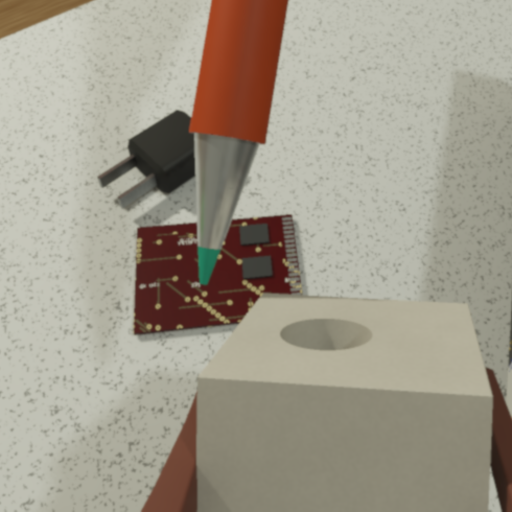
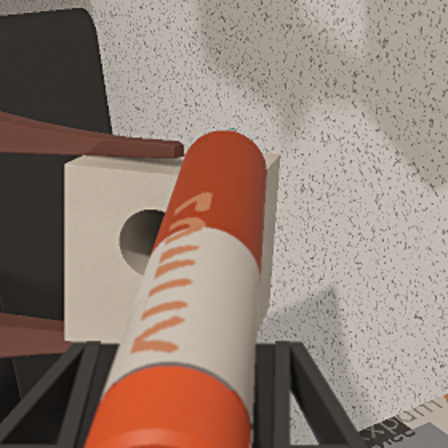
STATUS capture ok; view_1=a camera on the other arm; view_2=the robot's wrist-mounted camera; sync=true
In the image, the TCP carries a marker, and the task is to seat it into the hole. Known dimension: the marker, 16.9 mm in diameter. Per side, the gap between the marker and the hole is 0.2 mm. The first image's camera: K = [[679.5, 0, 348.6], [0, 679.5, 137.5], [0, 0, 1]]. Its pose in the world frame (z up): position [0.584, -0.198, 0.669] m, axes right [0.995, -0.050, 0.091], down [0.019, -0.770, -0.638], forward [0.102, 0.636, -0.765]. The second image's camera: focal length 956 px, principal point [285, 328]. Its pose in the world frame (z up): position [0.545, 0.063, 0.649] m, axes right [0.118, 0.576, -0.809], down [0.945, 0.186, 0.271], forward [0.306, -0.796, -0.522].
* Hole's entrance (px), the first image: [326, 333]
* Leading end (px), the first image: [203, 283]
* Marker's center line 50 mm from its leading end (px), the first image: [240, 58]
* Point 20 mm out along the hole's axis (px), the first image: [328, 227]
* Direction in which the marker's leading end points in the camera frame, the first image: [-0.15, 0.99, -0.07]
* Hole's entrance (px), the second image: [153, 244]
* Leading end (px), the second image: [232, 131]
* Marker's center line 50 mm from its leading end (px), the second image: [219, 200]
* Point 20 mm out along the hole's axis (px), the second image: [130, 265]
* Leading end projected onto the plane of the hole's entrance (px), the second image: [234, 129]
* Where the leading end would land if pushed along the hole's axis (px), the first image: [203, 296]

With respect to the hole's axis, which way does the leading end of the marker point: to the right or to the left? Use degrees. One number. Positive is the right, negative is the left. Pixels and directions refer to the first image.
-8.1

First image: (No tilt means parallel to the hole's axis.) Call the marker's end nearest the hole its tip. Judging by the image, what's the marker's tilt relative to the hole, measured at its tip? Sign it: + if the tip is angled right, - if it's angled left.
-8.1°

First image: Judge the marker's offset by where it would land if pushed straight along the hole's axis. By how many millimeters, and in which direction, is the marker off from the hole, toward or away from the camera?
24 mm away from the camera

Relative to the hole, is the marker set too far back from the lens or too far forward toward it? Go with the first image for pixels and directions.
Too far back from the lens, 24 mm.

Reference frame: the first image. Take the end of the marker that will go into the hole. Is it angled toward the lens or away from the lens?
Toward the lens
